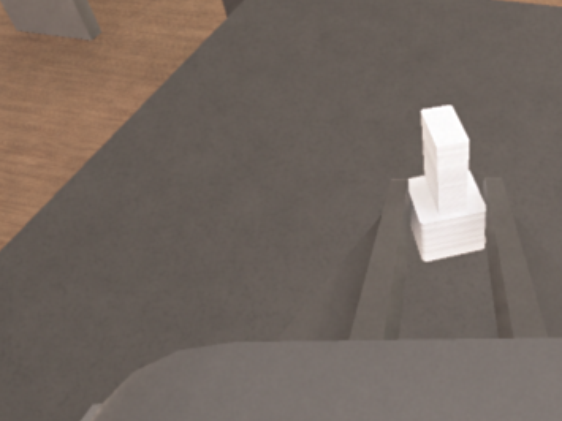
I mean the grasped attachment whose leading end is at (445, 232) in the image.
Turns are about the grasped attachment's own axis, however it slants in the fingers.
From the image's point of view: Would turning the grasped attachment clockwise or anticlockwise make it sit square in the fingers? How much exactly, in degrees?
Clockwise, 15°
